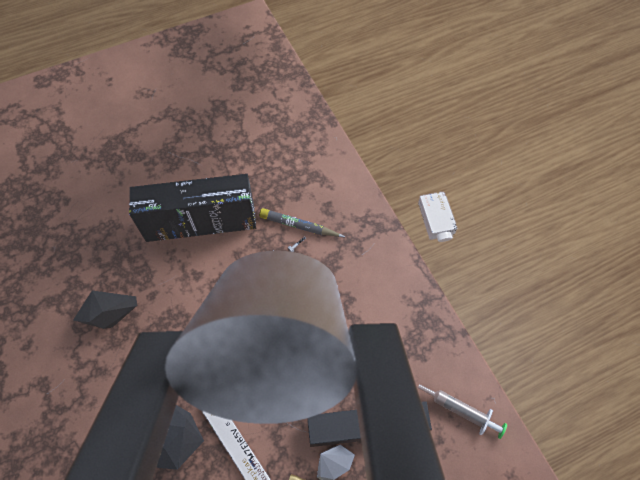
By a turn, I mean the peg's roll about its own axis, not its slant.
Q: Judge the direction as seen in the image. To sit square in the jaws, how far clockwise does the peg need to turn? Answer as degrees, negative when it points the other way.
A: -4

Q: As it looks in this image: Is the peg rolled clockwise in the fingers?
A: yes

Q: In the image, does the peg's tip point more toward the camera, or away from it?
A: away

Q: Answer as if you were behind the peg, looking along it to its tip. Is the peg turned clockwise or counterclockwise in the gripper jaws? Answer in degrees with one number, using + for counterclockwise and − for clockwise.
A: -4

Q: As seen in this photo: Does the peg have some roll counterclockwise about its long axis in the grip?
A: no
